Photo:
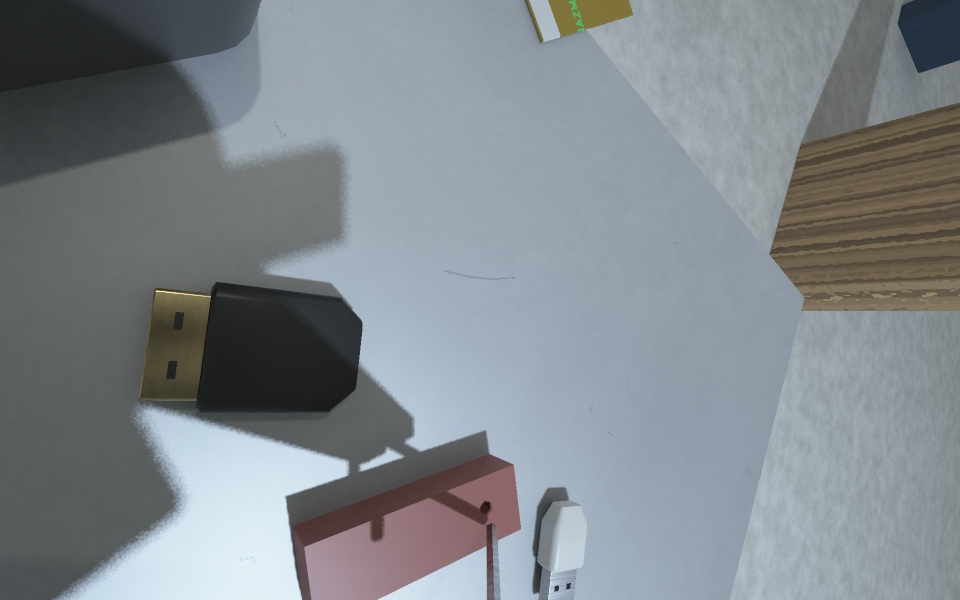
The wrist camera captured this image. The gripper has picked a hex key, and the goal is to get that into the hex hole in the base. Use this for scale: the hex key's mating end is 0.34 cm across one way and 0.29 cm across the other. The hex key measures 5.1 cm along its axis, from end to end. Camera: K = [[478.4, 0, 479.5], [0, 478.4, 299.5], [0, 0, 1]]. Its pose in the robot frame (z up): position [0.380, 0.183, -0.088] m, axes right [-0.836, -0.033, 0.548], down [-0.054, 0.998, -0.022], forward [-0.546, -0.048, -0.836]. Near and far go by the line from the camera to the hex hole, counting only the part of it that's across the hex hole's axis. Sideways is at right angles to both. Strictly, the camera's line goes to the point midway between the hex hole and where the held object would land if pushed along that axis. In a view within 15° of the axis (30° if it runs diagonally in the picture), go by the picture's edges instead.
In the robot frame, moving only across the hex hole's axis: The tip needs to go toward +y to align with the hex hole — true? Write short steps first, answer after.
Move toward the bottom of the picture ≈ -3.7 mm, along [0.57, 0.82, 0.00]
Move further from the camera ≈ -2.7 mm, along [-0.82, 0.57, 0.00]
y: -3.7 × 0.82 + -2.7 × 0.57 = -4.6 mm
Final answer: no
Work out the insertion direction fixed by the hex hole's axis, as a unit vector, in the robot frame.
[0.00, 0.00, -1.00]
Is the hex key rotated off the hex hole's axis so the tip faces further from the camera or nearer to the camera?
further
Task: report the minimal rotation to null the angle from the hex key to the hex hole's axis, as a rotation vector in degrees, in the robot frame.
[6, -33, 0]
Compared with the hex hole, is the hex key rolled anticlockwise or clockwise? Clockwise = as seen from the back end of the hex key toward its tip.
clockwise
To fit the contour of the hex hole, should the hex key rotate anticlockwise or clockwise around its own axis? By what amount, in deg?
anticlockwise, 9°
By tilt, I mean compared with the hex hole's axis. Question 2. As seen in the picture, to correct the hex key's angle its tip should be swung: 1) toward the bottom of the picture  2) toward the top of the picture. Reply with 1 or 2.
1
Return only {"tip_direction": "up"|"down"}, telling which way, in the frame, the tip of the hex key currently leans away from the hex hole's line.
{"tip_direction": "up"}
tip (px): (491, 528)
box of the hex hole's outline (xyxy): [480, 501, 491, 514]
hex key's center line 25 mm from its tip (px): (493, 586)
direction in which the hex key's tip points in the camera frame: [0.01, -0.05, 1.00]
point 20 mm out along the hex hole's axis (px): (531, 535)
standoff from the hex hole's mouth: 2.8 mm
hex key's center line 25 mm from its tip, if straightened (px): (552, 568)
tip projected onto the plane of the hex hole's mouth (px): (486, 524)
